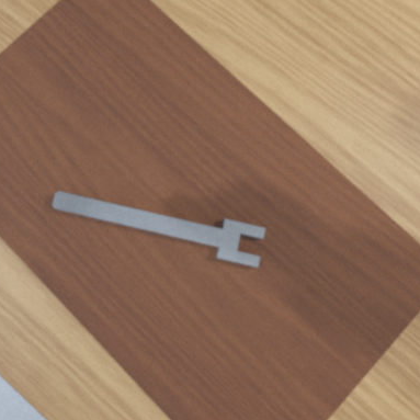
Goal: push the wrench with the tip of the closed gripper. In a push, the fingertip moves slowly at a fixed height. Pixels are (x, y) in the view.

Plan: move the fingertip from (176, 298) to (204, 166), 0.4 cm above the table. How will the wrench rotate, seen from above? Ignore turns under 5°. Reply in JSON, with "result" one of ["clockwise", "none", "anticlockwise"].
{"result": "anticlockwise"}
